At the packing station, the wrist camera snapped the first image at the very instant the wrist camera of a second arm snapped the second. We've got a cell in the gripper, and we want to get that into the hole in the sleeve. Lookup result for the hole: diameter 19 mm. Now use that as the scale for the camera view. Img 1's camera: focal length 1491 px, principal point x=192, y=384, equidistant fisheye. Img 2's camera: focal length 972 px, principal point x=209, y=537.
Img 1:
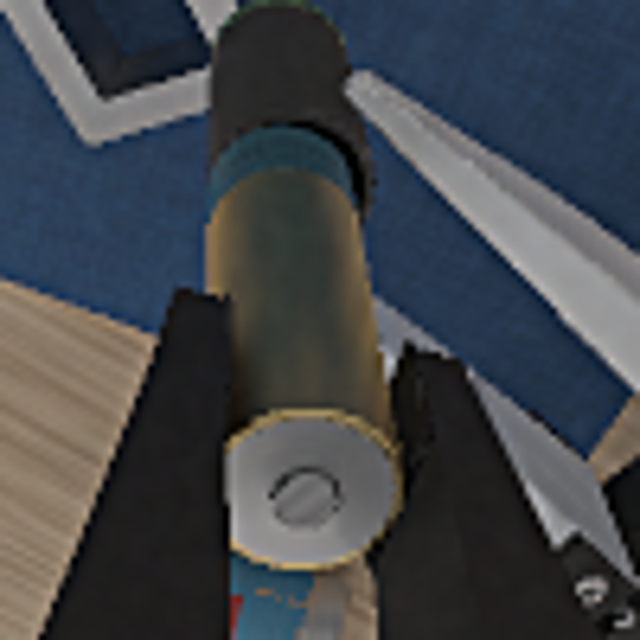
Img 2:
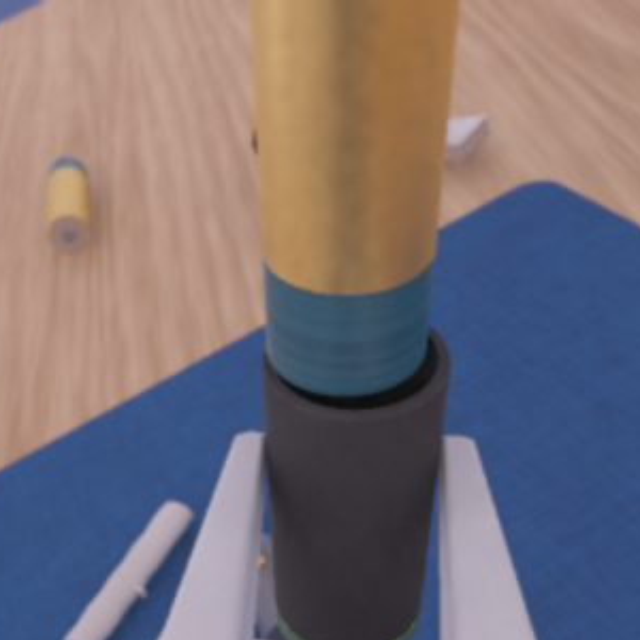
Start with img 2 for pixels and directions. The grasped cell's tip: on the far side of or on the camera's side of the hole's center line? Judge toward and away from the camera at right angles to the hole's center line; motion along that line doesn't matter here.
far side
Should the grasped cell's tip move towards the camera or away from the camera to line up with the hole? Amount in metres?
0.0011 m towards
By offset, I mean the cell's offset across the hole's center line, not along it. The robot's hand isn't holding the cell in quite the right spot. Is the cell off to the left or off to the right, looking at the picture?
It's off to the left.
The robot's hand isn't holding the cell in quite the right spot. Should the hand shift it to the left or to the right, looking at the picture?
It should shift it to the right.
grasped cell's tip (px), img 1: x=280, y=190
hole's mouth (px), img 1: x=292, y=188
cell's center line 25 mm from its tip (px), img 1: x=288, y=283
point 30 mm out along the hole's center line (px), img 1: x=303, y=302
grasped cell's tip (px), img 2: x=345, y=347
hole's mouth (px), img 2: x=355, y=356
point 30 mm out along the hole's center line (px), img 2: x=363, y=96
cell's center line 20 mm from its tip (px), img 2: x=349, y=186
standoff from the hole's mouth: 0.0005 m
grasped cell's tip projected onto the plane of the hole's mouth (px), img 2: x=345, y=350
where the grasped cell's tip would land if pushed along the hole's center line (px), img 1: x=280, y=188
